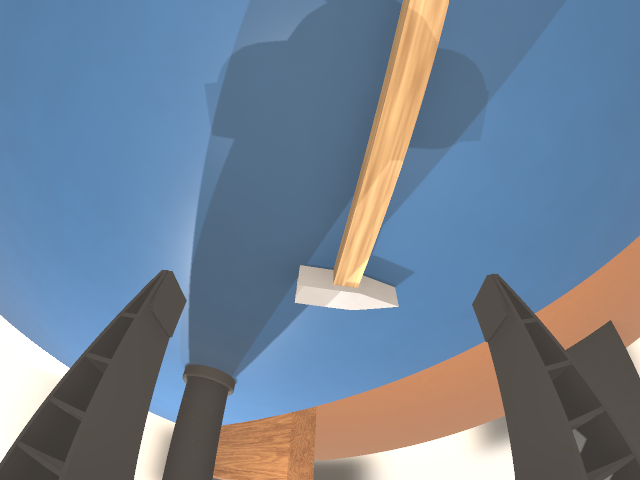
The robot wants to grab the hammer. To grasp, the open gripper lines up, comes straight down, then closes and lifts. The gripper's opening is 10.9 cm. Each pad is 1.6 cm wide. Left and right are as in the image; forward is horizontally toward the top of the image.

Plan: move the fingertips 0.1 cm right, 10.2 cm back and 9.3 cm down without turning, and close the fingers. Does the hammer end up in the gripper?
No

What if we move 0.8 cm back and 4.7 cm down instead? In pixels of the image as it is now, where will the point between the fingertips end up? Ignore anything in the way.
(330, 228)

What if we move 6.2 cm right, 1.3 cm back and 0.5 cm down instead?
(478, 301)
